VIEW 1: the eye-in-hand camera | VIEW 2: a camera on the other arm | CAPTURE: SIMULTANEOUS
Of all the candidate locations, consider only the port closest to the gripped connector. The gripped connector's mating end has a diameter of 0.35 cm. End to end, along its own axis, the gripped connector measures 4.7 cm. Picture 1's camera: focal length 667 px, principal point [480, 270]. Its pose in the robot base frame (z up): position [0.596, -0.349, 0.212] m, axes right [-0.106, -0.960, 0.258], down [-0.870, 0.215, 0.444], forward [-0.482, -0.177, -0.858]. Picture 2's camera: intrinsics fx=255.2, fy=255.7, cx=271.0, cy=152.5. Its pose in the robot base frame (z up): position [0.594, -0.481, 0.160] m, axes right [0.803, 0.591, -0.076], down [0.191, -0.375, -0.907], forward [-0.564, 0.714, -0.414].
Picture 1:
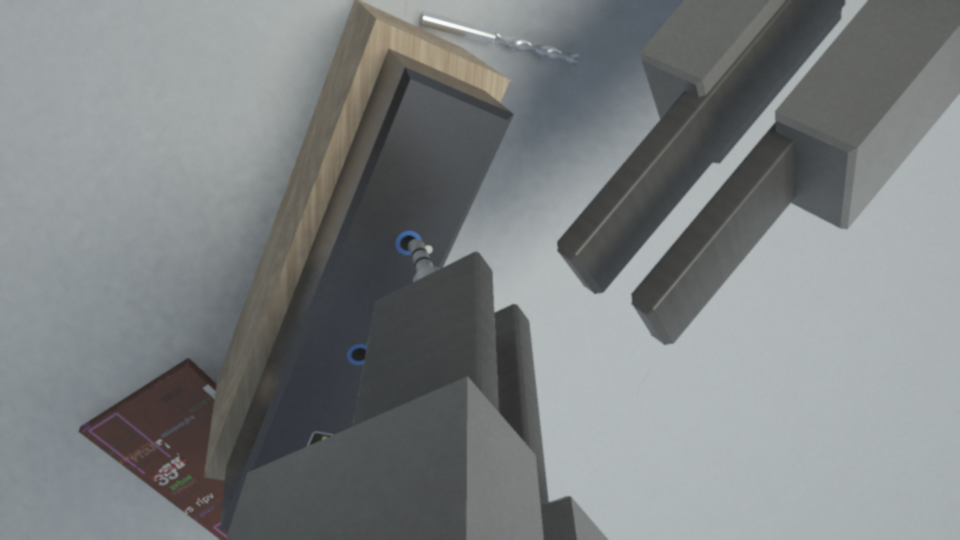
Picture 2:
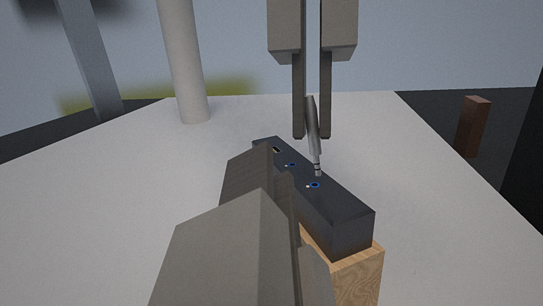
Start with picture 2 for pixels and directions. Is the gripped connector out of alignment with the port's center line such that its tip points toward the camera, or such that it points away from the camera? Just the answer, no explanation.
toward
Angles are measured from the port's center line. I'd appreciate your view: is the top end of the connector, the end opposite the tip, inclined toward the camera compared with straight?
No
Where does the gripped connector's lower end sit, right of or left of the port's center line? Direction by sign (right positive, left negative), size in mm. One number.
2.3
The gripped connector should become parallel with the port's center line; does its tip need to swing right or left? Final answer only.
left
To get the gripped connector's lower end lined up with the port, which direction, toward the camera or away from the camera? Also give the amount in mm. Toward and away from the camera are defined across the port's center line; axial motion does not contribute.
away, 2.0 mm
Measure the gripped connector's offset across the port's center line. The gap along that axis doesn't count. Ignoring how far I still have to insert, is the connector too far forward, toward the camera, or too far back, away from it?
It's too far forward.
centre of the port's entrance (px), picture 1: [408, 243]
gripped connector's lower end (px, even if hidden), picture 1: [415, 244]
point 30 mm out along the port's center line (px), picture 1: [435, 308]
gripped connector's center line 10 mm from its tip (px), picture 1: [425, 269]
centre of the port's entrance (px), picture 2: [314, 184]
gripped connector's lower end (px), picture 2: [318, 175]
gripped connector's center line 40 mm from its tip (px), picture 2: [310, 109]
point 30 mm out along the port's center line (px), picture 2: [314, 139]
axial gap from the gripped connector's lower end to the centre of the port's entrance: 7.6 mm
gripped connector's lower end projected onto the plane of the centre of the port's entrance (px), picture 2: [318, 186]
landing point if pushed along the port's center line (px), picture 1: [409, 230]
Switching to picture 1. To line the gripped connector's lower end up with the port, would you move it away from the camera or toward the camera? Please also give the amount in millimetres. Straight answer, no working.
away, 2.7 mm
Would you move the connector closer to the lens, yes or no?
No
